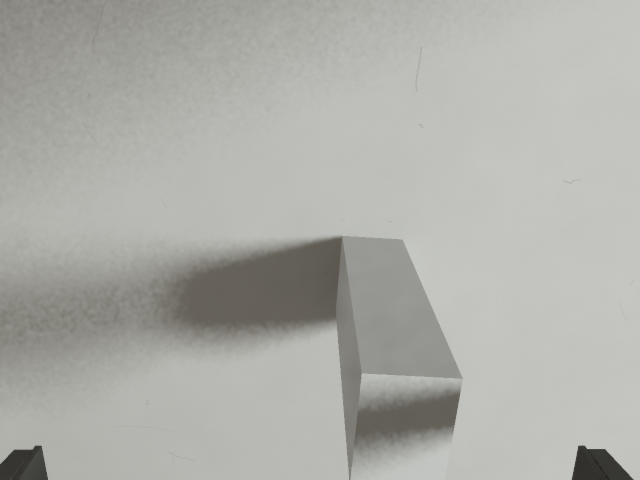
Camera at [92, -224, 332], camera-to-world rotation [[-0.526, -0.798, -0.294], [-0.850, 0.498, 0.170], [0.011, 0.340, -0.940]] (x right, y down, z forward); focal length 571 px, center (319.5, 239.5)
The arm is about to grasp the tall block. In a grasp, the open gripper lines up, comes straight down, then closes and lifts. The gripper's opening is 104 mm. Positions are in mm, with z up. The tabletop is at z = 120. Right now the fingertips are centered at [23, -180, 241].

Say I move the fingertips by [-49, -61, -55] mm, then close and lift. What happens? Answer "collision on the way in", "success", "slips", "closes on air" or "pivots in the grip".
collision on the way in

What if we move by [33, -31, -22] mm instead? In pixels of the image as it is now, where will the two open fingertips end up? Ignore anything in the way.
[103, 223] and [600, 225]

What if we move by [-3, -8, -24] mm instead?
[126, 392] and [564, 392]

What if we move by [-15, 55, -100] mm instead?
[77, 372] and [347, 372]
